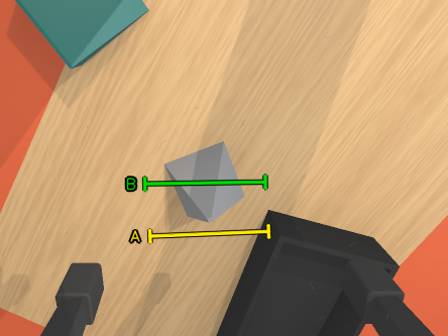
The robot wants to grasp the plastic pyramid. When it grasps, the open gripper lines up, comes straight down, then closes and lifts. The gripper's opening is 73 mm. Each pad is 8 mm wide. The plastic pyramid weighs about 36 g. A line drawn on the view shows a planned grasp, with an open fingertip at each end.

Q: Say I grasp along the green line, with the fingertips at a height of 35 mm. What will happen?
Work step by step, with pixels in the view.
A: Open fingertips: [144, 183] and [265, 181]
Way in: clear.
The fingers overlap it by 7 mm from their tips.
They meet a corner or a slope.
That's too steep for friction to hold.
Answer: It slips out as the fingers close.
